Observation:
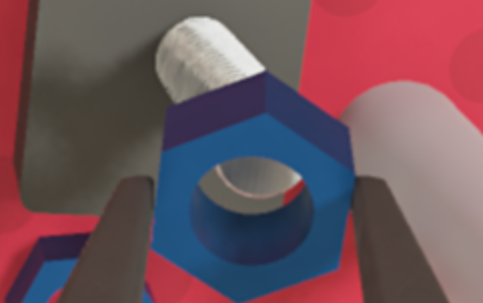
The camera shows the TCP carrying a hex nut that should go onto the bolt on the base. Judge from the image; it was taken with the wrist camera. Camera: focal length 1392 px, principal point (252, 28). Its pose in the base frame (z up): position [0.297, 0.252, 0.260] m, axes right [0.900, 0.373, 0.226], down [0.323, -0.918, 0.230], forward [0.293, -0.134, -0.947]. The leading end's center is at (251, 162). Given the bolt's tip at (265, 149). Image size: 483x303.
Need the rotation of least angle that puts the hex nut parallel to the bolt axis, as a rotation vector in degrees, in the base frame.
[-14, 8, 0]
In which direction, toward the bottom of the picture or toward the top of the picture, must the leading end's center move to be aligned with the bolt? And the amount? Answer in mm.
1.0 mm down
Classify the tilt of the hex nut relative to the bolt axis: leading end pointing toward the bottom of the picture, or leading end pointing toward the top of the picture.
Up
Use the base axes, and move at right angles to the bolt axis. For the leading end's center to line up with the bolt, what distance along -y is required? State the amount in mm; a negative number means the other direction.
-0.6
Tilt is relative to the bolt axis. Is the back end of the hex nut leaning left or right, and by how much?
Left, 13°
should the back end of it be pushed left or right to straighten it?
right
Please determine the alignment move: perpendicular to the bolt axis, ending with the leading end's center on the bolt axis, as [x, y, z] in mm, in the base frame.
[4.0, 0.6, 0.0]
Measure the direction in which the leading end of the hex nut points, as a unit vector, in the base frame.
[0.14, 0.24, -0.96]
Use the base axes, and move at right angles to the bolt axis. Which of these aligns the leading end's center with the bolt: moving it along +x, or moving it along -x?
+x
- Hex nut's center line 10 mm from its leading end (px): (251, 198)
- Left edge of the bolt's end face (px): (217, 153)
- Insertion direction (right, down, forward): [-0.23, -0.23, 0.95]
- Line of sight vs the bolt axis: 23 degrees
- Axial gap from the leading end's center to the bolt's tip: 8.0 mm
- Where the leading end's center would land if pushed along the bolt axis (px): (239, 145)
